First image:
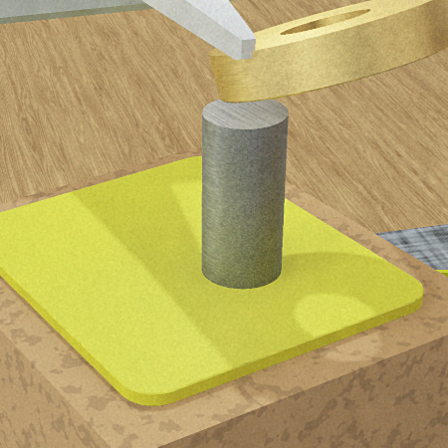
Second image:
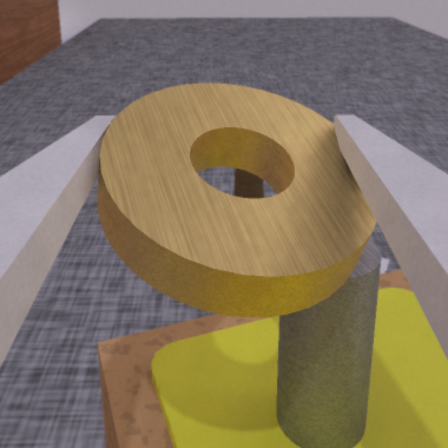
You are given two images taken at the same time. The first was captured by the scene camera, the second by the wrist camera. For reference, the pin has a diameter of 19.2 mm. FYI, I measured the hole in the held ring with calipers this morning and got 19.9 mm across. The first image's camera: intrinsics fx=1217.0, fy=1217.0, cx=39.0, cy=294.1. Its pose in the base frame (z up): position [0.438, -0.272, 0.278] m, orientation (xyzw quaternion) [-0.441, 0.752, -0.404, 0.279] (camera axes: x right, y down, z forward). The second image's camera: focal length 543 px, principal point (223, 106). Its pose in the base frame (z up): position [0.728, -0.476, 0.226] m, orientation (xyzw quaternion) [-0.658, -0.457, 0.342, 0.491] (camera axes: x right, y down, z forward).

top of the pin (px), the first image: (245, 112)
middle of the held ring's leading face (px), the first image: (335, 68)
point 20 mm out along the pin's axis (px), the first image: (247, 26)
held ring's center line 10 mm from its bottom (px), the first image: (325, 24)
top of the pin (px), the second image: (330, 249)
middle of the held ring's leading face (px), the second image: (232, 200)
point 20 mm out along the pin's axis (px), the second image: (336, 154)
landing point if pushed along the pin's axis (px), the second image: (232, 242)
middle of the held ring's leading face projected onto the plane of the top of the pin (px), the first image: (332, 107)
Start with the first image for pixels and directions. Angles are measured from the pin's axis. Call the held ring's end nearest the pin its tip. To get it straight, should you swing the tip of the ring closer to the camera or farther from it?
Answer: farther
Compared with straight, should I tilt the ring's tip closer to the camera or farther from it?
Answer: Farther from the camera.
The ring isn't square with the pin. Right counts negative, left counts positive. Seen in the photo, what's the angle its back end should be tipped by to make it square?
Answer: -15°
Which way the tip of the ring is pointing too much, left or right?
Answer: It points too much to the right.
